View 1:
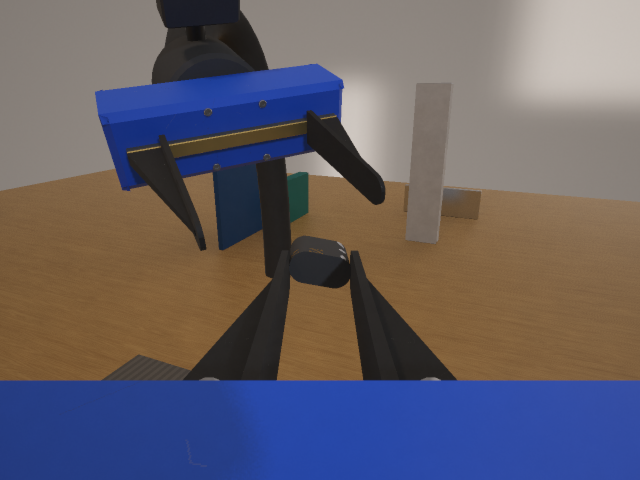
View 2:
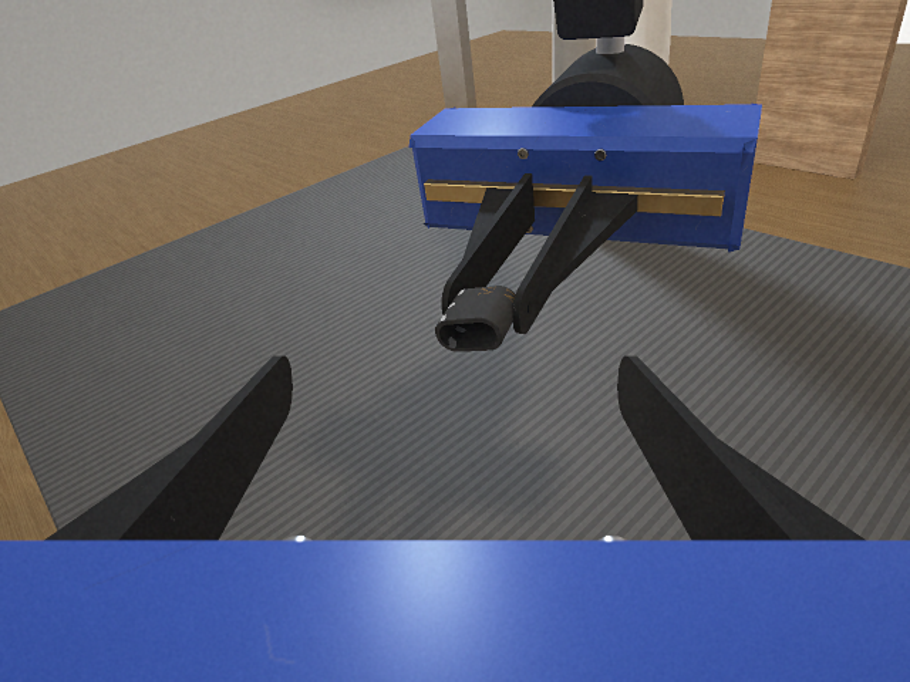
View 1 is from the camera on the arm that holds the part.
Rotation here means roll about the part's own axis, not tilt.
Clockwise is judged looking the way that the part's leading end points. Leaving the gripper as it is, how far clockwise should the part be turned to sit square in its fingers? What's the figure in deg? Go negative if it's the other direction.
-12
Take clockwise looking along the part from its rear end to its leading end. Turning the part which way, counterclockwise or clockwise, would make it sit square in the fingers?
Counterclockwise
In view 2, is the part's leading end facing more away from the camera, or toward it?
Toward
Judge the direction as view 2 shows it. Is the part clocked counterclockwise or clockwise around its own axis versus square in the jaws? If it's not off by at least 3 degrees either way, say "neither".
Counterclockwise
